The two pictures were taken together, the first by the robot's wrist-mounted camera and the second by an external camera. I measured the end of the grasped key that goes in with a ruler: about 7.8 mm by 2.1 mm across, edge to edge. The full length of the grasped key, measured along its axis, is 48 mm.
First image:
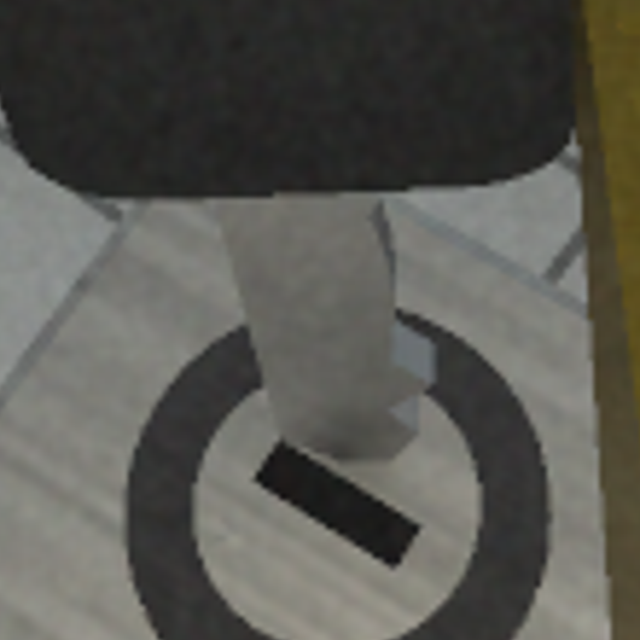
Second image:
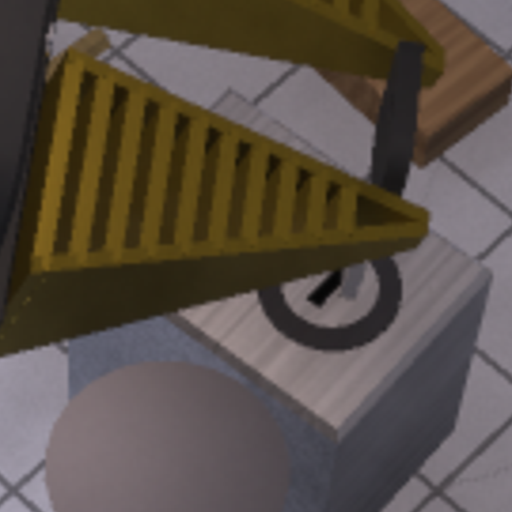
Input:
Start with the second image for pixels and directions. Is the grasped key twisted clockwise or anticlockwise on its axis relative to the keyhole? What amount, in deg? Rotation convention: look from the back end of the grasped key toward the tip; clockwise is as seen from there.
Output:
Anticlockwise, 32 deg
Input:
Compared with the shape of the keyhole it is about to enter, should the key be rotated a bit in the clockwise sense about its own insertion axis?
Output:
Yes
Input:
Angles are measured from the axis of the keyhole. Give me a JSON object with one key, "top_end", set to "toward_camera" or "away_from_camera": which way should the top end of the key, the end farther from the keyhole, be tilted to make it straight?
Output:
{"top_end": "toward_camera"}
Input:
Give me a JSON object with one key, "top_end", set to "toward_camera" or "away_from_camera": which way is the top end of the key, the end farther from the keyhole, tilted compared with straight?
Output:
{"top_end": "away_from_camera"}
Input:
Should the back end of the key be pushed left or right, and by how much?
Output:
Left, 4°
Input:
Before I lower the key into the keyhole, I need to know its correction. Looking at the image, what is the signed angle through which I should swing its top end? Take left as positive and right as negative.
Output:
4°
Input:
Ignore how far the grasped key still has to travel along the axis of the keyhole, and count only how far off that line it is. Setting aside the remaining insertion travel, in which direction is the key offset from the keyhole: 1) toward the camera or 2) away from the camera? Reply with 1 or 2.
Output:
1
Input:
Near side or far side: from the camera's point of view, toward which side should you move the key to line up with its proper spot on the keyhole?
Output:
Far side
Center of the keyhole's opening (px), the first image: (336, 503)
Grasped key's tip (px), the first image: (367, 441)
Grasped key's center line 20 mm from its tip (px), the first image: (325, 243)
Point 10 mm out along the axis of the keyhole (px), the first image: (326, 430)
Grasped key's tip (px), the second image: (347, 291)
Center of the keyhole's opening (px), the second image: (330, 285)
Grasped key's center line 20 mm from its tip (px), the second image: (371, 214)
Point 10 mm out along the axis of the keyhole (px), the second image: (336, 249)
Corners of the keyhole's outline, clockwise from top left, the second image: (341, 261), (354, 271), (319, 308), (305, 298)
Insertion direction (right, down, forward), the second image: [-0.05, 0.48, 0.88]
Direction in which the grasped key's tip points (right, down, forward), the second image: [-0.12, 0.52, 0.85]
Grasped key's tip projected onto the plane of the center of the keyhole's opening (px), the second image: (347, 296)
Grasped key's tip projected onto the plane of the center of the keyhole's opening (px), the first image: (368, 450)
